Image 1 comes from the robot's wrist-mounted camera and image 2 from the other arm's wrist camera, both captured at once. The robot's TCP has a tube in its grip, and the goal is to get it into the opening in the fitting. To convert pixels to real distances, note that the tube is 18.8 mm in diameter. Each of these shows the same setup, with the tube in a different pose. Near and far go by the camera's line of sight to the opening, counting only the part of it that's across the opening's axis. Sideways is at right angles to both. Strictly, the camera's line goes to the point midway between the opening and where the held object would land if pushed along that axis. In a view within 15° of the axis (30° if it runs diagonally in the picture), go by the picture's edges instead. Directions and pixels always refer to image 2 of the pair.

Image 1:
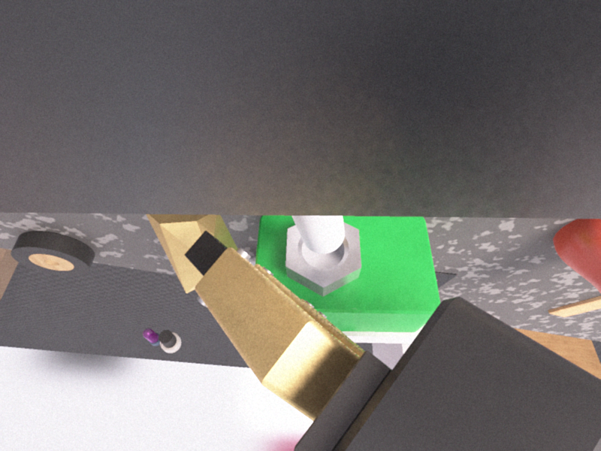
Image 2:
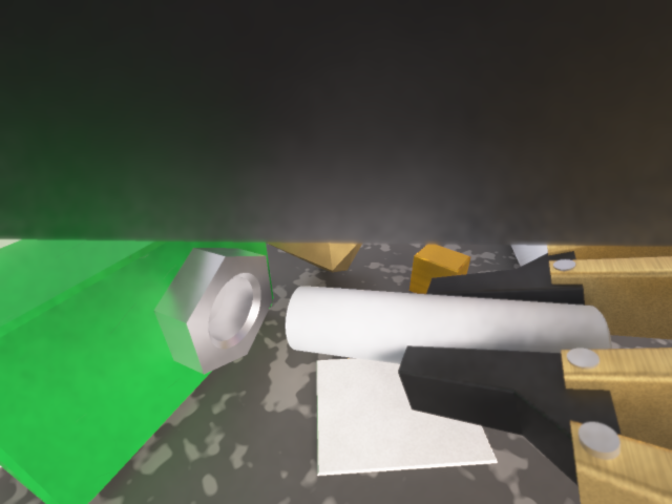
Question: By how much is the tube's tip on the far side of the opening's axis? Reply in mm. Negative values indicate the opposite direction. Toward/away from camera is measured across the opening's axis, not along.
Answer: -3.6
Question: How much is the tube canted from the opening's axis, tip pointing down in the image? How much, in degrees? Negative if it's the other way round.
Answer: +11
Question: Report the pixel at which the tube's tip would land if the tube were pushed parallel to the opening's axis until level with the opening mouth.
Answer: (236, 295)
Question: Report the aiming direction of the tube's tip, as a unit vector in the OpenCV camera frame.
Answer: [-0.95, -0.03, 0.32]

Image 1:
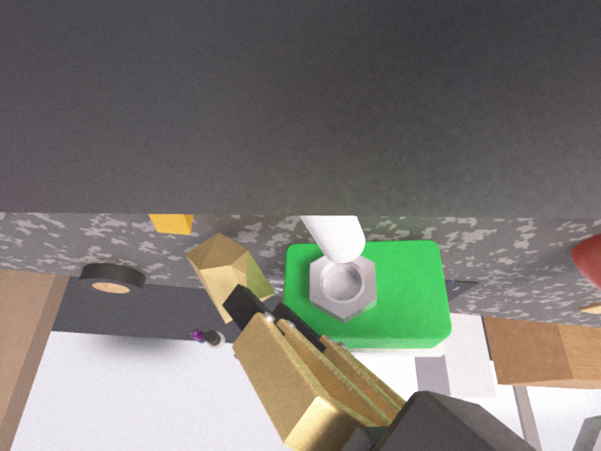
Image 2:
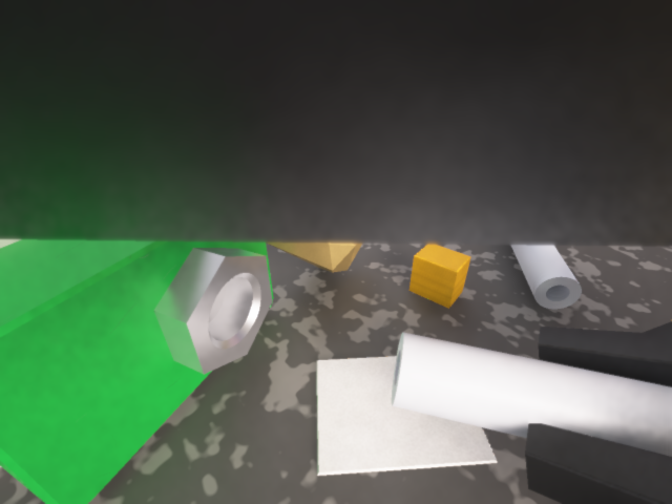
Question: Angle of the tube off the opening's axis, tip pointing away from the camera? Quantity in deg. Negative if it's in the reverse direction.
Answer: -11
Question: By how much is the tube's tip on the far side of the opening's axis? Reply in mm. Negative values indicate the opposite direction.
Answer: -2.4
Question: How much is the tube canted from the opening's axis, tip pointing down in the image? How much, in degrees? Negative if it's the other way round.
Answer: +7
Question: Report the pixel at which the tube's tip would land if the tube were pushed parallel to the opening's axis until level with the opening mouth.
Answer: (233, 309)
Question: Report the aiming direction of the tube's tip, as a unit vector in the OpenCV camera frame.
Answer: [-0.97, -0.17, 0.15]
